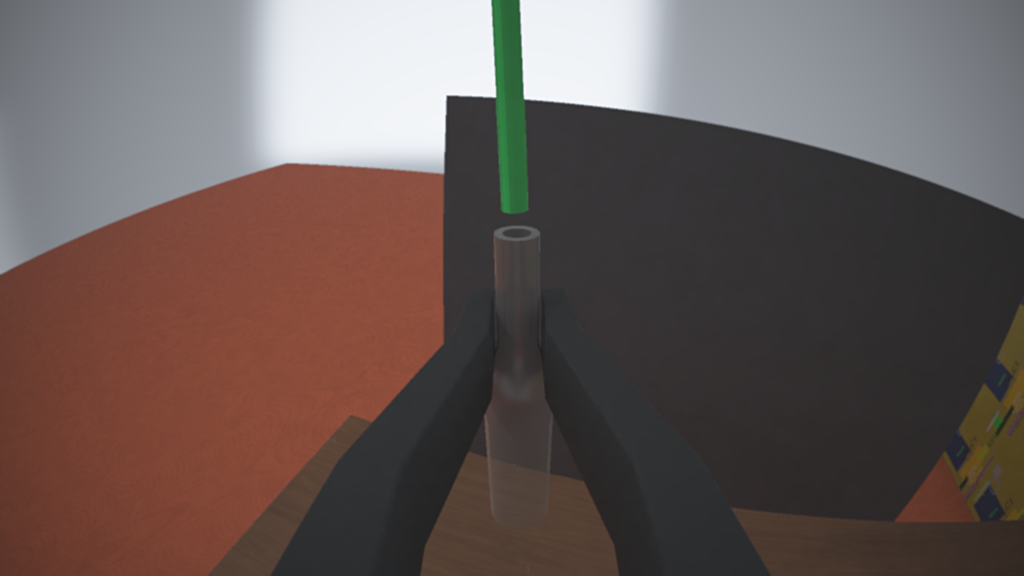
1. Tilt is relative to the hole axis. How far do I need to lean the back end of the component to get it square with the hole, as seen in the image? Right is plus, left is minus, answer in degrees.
1.6°
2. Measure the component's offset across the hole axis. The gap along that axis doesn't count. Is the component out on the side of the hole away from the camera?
No
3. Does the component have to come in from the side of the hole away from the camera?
No
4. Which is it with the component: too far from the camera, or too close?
Too close to the camera, 2 mm.
